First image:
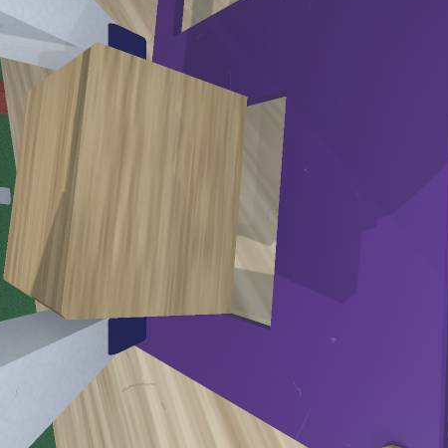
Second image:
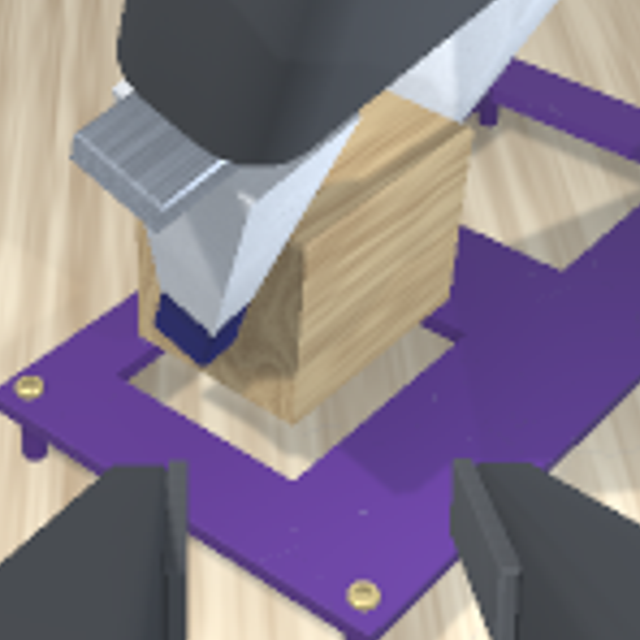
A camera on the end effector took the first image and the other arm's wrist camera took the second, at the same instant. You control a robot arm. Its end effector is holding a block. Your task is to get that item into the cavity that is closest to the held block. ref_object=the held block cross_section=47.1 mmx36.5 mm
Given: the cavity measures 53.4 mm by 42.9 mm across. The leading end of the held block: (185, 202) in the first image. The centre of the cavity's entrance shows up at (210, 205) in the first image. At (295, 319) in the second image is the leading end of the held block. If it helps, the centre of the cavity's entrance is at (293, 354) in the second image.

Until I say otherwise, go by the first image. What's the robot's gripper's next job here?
It's lined up and straight, so push it straight in.
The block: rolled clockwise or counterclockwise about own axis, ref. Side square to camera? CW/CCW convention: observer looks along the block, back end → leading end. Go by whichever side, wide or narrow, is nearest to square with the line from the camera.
counterclockwise
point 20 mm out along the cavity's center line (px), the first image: (149, 196)
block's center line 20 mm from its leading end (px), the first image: (119, 192)
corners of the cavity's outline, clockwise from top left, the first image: (170, 121), (286, 89), (270, 330), (154, 290)
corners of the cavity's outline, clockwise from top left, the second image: (115, 374), (293, 246), (466, 333), (293, 481)
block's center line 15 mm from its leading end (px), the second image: (300, 256)
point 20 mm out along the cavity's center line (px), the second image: (297, 271)
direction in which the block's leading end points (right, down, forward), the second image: [-0.01, 0.74, 0.68]
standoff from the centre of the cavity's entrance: 9 mm
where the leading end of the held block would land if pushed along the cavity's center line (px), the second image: (293, 354)
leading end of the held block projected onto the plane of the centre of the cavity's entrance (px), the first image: (211, 206)
